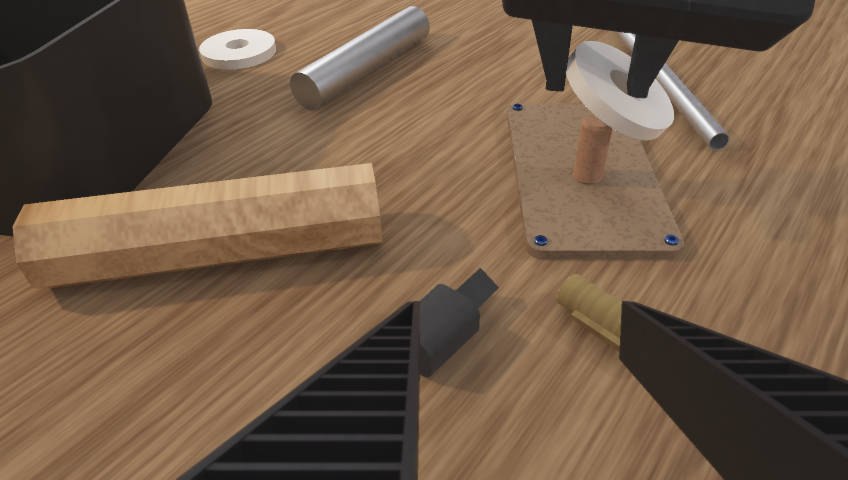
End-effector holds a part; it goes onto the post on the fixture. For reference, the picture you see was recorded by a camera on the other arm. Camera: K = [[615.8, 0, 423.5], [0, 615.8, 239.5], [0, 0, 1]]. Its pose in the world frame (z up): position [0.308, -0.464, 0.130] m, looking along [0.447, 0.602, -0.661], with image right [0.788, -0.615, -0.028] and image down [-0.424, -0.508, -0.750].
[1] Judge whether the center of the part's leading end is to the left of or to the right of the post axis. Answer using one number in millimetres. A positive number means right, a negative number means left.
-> 5
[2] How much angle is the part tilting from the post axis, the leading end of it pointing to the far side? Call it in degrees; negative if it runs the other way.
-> 1
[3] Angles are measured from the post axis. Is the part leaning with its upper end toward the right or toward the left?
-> Its upper end is leaning toward the right.
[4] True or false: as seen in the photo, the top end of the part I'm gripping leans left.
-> False
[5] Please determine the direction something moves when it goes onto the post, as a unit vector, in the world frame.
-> [0.00, 0.00, -1.00]
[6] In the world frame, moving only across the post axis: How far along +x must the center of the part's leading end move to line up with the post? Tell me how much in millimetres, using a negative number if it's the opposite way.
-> 2
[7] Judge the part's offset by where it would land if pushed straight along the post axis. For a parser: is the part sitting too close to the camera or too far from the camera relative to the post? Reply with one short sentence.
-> It is too close to the camera.
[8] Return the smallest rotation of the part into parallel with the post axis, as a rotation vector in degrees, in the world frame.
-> [-25, -15, 0]
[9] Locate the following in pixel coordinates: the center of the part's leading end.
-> (614, 95)
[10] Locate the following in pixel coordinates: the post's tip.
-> (597, 120)
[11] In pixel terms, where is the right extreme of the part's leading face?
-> (662, 127)
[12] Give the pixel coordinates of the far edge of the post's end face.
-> (599, 114)
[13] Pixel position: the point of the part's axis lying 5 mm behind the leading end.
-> (622, 86)
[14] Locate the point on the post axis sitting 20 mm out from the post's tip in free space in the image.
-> (605, 78)
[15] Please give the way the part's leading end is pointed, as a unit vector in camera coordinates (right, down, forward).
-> [-0.43, 0.55, 0.71]
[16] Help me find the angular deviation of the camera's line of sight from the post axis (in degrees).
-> 60
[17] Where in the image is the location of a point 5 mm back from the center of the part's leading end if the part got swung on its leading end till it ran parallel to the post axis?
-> (616, 84)
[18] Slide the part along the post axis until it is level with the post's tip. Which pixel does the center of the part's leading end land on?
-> (608, 128)
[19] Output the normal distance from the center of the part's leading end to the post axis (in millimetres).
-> 7
